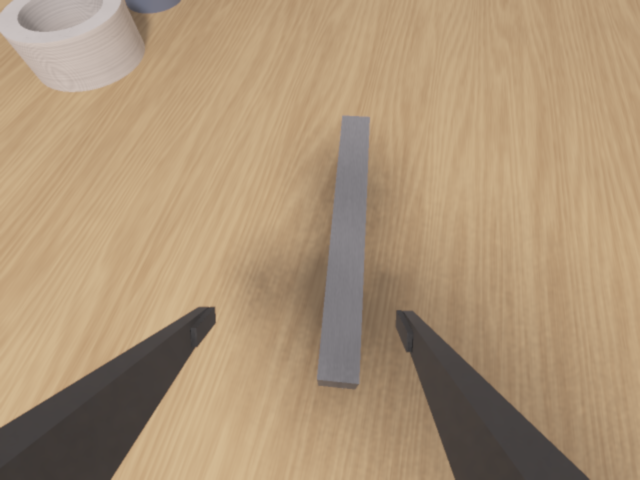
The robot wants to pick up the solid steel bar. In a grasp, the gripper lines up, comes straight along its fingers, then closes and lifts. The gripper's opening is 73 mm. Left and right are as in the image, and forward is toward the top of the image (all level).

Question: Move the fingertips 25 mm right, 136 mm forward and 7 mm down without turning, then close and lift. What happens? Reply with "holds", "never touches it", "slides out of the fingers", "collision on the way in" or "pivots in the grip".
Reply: never touches it
